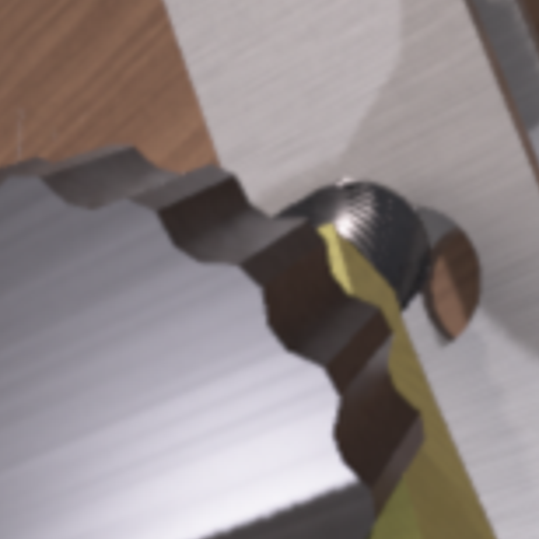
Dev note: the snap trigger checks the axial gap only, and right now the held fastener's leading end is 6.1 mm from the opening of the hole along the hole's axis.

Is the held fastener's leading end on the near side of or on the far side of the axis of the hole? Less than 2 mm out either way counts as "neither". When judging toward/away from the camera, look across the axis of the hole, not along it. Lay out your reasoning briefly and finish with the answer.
Tip at (359, 250), hole at (408, 281)
Gap along the axis ≈ 6.1 mm
Pushed straight in, it lands at (377, 252)
Its miss has a component of 33.2 px to the far side
Scale that way ≈ 6.86 px/mm
Offset = 33.2 / 6.86 = 4.8 mm
Answer: Far side
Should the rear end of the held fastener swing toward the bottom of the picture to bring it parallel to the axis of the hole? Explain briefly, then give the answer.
Tip at (359, 250)
50 mm back along its center line: (235, 354)
If it were straight, that would be at (149, 228)
The difference has a component of 117.2 px toward the bottom of the picture
At about 10.08 px/mm, that's 117.2 / 10.08 = 11.6 mm
Its rear end leans asin(11.6 / 50) = 13° that way, so its tip points toward the top of the picture
Answer: No
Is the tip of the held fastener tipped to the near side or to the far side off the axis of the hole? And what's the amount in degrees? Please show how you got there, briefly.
Tip at (359, 250)
50 mm back along its center line: (235, 354)
If it were straight, that would be at (149, 228)
The difference has a component of 83.6 px to the near side
At about 8.56 px/mm, that's 83.6 / 8.56 = 9.8 mm
Its rear end leans asin(9.8 / 50) = 11° that way, so its tip points to the far side
Answer: 11 degrees to the far side
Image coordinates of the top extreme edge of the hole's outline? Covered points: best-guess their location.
(415, 205)
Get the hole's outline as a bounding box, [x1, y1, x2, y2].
[339, 205, 481, 357]
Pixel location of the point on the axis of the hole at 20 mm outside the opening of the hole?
(344, 277)
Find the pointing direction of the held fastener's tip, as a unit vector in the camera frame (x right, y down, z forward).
[0.36, -0.23, 0.90]
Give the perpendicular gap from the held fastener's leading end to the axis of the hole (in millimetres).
6.0
